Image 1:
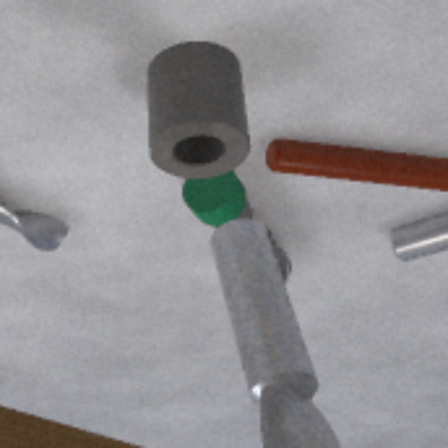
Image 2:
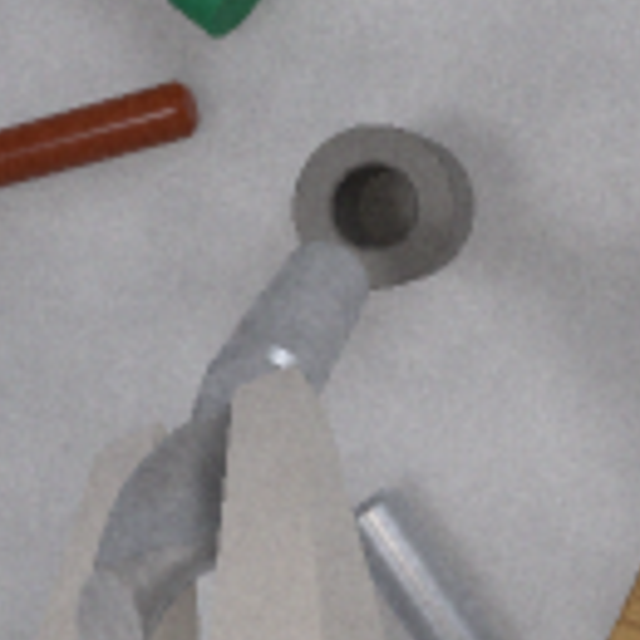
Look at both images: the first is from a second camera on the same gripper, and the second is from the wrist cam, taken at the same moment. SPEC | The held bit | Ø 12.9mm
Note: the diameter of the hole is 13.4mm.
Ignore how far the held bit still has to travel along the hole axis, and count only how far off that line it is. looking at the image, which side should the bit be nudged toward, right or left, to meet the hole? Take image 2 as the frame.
right
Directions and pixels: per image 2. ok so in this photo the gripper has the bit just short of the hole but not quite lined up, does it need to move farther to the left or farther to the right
farther to the right
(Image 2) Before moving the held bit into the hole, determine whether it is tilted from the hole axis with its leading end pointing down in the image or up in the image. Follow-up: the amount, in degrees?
up, 16 degrees
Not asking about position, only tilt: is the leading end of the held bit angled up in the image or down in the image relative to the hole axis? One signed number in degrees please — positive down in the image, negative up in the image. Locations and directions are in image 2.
-16
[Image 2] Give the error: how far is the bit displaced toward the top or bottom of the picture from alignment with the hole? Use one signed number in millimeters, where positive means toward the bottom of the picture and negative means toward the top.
+10.7 mm
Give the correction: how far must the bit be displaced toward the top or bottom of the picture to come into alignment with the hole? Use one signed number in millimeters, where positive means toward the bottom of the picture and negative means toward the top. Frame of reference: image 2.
-10.7 mm
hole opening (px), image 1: x=199, y=152
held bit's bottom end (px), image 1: x=237, y=235
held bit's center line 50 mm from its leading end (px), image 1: x=299, y=439
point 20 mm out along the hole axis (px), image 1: x=205, y=219
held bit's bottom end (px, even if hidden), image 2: x=324, y=283
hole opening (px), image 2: x=372, y=207
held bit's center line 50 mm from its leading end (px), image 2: x=236, y=428
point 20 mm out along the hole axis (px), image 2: x=347, y=206
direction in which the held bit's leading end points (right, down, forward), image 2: [0.26, -0.35, 0.90]
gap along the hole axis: 29.5 mm
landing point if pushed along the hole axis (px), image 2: x=363, y=275
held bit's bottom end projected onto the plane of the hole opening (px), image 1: x=226, y=130
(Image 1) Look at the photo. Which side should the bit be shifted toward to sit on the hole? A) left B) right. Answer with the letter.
A
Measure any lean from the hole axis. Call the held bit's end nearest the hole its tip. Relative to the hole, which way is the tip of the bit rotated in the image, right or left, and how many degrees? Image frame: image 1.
Left, 8 degrees
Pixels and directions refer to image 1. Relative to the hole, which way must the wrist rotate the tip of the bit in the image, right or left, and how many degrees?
Right, 8 degrees
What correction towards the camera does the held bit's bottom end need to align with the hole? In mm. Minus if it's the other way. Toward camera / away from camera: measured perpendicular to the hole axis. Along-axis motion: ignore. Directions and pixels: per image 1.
-8.2
